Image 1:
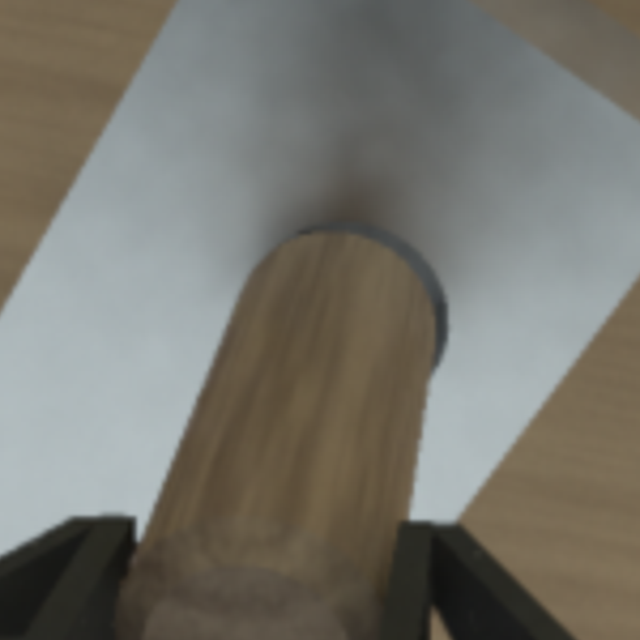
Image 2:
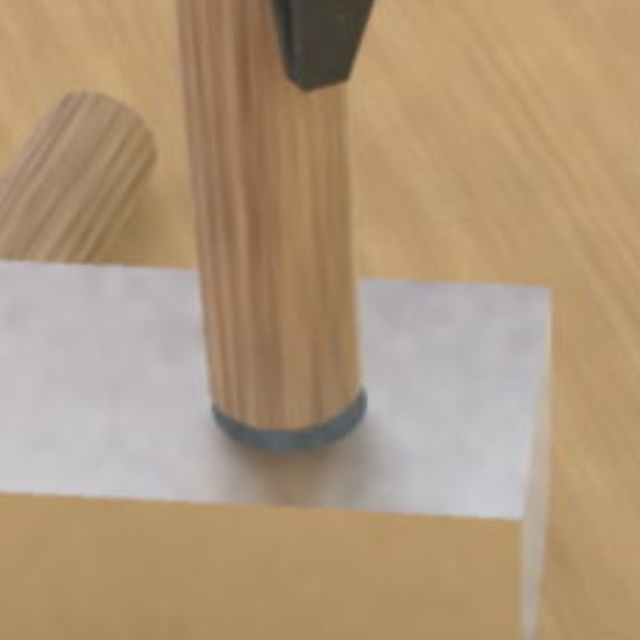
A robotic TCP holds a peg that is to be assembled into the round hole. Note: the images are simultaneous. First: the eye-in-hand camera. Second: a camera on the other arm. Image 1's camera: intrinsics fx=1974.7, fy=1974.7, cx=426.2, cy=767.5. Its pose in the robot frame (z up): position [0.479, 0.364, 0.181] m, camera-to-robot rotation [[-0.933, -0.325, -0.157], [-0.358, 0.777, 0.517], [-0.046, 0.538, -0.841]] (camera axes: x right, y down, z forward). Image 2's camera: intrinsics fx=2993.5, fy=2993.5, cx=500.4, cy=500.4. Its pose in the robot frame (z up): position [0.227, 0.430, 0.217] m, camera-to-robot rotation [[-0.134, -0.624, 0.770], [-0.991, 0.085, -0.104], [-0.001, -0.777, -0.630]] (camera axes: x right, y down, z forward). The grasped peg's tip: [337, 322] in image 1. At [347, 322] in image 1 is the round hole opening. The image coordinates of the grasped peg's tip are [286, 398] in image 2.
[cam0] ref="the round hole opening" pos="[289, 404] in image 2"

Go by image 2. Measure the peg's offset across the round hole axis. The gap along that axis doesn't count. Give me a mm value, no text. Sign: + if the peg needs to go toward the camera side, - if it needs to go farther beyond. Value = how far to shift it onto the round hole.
0.7
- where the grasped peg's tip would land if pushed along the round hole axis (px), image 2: [286, 399]
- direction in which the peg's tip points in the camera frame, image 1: [0.06, -0.54, 0.84]
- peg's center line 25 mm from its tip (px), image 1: [302, 452]
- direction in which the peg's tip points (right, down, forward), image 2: [0.01, 0.78, 0.62]
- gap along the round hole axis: 0.2 mm
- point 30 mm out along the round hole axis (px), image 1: [311, 481]
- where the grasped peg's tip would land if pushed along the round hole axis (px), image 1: [337, 321]
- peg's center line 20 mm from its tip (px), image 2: [275, 234]
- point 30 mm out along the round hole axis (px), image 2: [275, 155]
